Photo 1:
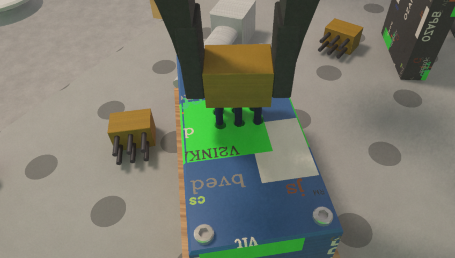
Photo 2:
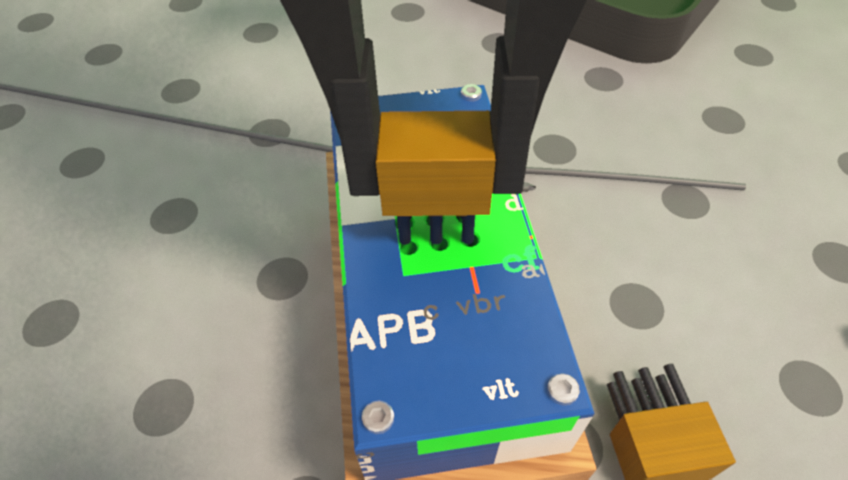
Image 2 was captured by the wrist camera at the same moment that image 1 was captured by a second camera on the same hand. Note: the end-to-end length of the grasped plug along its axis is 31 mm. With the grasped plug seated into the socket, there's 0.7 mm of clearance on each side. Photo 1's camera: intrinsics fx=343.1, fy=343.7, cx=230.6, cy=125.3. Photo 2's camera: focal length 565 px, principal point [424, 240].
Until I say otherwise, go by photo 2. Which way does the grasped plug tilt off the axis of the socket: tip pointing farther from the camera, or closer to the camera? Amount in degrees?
3.3 deg closer

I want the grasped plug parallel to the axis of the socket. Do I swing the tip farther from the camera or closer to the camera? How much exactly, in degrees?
3.3 deg farther

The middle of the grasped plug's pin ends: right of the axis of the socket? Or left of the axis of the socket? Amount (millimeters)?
0.2 mm left

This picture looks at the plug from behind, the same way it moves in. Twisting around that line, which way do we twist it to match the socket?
Counterclockwise.

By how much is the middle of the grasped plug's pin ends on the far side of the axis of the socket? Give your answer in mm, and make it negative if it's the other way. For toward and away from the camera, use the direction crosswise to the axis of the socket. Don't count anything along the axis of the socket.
+0.4

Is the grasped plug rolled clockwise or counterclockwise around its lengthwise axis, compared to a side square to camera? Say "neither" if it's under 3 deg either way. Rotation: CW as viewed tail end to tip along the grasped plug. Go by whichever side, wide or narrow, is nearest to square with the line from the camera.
neither
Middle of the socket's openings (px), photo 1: [238, 115]
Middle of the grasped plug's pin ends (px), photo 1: [238, 115]
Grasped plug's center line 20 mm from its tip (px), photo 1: [238, 80]
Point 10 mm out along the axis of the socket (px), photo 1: [237, 98]
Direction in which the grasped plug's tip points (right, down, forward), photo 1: [0.02, 0.65, 0.76]
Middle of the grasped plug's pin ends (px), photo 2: [436, 228]
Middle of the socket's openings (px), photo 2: [437, 230]
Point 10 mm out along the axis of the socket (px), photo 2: [437, 205]
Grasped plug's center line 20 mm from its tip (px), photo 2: [435, 171]
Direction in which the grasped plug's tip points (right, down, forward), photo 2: [0.02, 0.65, 0.76]
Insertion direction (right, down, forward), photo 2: [0.01, 0.60, 0.80]
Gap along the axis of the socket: 0.5 mm
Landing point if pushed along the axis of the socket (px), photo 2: [436, 229]
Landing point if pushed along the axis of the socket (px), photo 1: [238, 116]

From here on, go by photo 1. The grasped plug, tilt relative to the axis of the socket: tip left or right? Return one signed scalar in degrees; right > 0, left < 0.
-0.5
